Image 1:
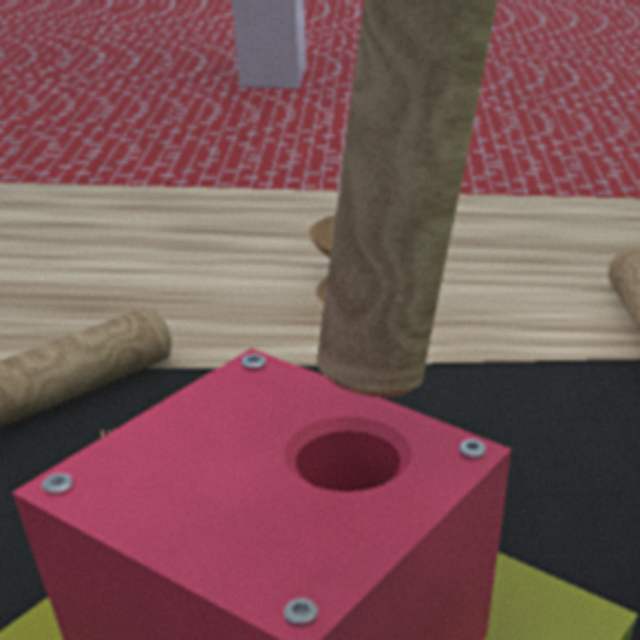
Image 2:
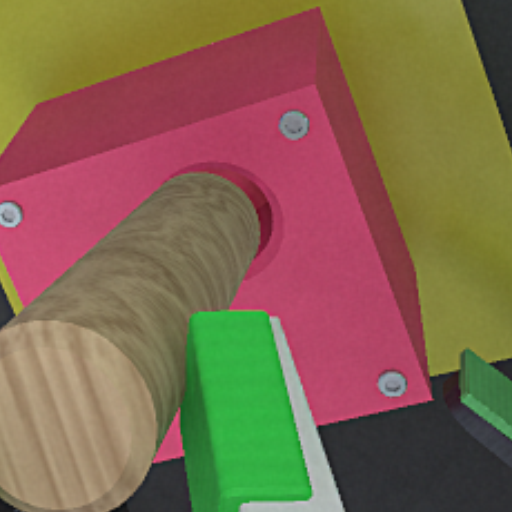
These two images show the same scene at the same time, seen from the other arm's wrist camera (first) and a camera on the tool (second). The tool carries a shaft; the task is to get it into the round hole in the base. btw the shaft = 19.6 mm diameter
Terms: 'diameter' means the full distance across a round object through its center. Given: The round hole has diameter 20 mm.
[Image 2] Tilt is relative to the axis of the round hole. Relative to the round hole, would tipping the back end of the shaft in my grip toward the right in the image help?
Yes

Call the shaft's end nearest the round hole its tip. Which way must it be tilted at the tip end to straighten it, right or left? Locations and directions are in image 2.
left

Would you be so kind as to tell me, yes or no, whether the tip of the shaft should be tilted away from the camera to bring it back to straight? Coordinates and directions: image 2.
No

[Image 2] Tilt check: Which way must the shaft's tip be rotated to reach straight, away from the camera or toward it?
The tip must be rotated 12° toward the camera.

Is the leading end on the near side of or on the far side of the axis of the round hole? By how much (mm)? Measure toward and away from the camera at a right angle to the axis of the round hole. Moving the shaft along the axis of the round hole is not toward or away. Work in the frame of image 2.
near side, 5.0 mm

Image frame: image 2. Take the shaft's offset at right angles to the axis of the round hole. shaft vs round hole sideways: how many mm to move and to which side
2.1 mm, right
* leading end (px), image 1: (368, 379)
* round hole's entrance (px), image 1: (348, 452)
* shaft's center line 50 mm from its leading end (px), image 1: (417, 79)
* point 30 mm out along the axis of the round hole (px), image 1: (344, 307)
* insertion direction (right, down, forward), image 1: [-0.04, 0.75, 0.66]
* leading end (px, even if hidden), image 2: (201, 228)
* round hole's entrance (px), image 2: (215, 224)
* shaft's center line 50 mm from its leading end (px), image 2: (143, 304)
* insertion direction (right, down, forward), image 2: [0.23, -0.34, 0.91]
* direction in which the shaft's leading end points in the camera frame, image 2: [0.29, -0.12, 0.95]
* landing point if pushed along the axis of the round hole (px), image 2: (209, 196)
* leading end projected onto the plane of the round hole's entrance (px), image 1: (368, 440)

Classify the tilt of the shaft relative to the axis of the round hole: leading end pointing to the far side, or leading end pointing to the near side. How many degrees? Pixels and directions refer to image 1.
near side, 9 degrees
